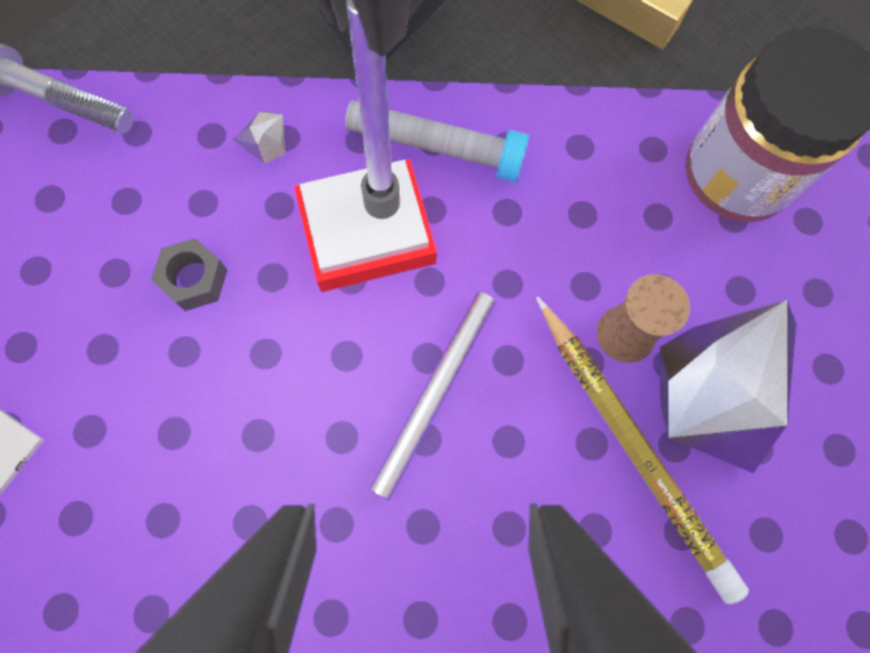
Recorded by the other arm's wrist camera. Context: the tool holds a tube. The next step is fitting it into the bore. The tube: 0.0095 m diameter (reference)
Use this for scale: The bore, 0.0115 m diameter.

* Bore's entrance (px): [379, 185]
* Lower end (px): [380, 180]
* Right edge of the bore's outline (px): [393, 183]
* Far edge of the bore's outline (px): [378, 172]
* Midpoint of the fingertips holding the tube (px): [367, 30]
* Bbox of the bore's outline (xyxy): [365, 172, 393, 197]
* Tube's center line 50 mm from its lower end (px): [373, 102]
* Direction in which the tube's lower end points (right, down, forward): [-0.03, 0.32, 0.95]
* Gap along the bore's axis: 9 mm
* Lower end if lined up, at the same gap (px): [378, 174]
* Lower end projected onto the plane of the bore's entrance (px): [381, 190]
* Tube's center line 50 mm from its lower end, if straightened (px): [371, 107]

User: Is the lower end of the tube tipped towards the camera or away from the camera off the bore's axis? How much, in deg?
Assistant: Towards, 2°

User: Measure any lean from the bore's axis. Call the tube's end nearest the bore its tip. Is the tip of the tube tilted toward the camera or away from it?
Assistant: toward

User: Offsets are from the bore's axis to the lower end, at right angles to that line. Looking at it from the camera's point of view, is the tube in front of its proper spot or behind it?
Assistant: front

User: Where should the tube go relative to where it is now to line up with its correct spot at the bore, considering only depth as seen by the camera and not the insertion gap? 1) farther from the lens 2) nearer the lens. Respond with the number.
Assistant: 1
